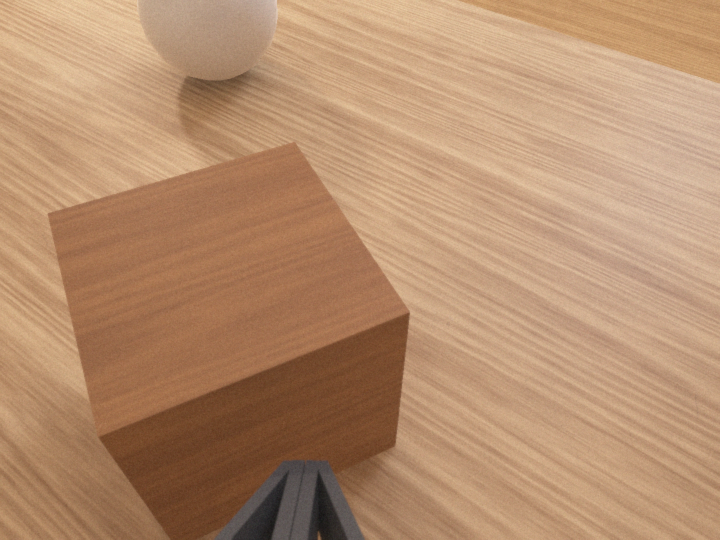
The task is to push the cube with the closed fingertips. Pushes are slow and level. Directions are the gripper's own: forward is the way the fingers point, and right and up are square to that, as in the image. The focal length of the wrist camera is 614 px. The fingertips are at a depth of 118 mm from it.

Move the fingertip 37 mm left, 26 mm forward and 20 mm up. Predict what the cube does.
It slides, and turns clockwise by about 35° (seen from above).

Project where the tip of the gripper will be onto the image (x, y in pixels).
(150, 345)
